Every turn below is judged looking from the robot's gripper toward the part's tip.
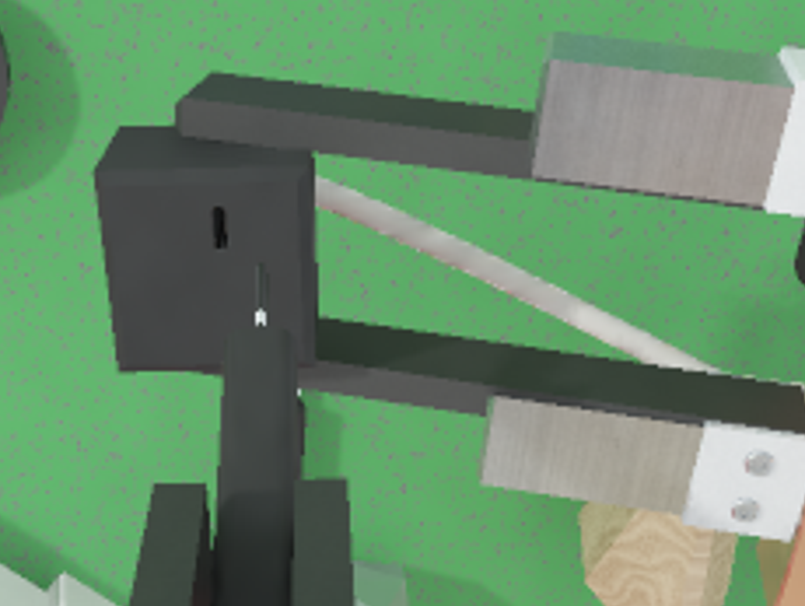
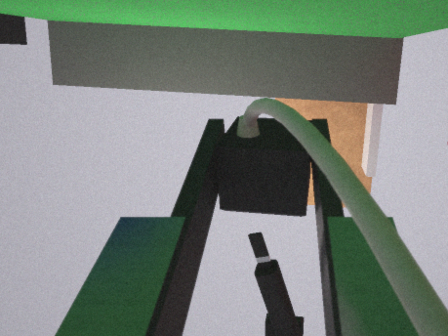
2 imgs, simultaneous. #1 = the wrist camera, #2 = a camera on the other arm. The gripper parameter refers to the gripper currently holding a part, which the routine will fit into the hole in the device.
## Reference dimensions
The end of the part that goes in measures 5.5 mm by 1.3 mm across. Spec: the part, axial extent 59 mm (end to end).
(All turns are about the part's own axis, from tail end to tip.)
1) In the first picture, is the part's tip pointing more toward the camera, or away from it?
Away

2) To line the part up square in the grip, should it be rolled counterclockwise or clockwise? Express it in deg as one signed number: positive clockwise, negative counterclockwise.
0.2

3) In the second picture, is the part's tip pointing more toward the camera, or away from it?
Toward
